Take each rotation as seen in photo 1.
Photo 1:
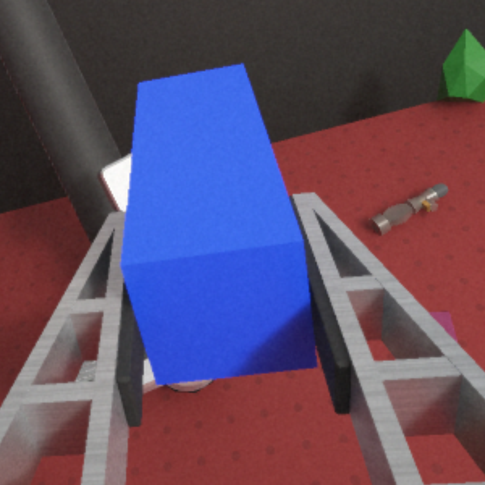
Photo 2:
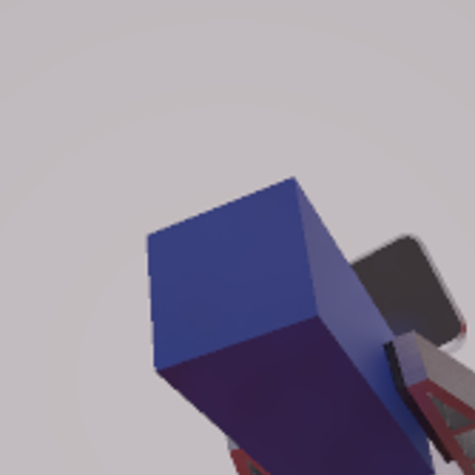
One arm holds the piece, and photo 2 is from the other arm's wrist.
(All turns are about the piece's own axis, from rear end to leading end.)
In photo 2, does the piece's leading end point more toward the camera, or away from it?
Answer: Toward

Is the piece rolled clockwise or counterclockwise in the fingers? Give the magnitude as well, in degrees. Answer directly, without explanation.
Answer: 3° counterclockwise
